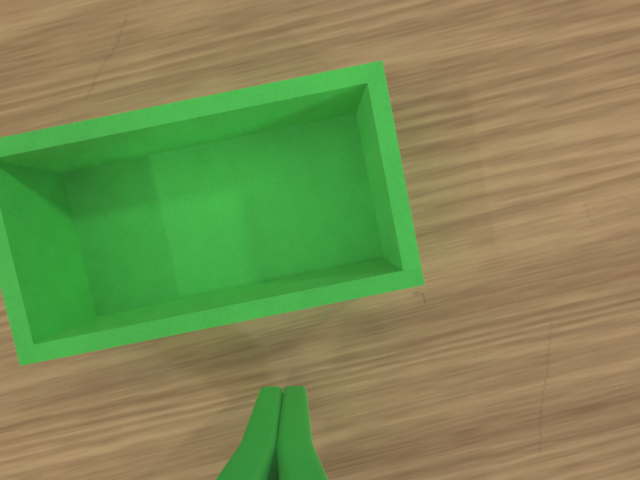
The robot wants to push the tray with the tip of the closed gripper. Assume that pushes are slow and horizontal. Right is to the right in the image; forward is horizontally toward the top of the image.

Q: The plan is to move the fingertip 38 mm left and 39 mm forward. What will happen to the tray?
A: It slides, and turns clockwise by about 25° (seen from above).

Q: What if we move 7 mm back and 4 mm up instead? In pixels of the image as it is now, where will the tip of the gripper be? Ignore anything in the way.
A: (282, 440)

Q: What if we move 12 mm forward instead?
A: (283, 365)
